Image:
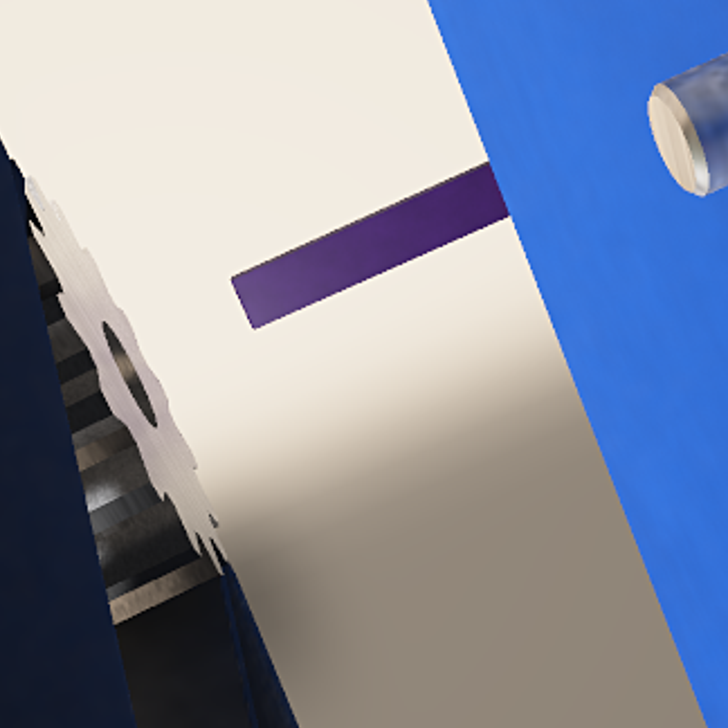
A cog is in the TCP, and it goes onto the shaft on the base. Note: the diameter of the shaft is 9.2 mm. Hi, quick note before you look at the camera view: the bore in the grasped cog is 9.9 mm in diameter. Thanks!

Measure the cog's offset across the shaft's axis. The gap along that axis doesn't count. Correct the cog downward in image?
Yes
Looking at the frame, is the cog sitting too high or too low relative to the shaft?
Too high
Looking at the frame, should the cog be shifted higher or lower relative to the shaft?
Lower
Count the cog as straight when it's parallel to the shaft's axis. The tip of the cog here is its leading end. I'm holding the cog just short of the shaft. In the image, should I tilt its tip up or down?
Down
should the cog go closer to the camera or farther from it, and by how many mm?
closer to the camera, 3.3 mm
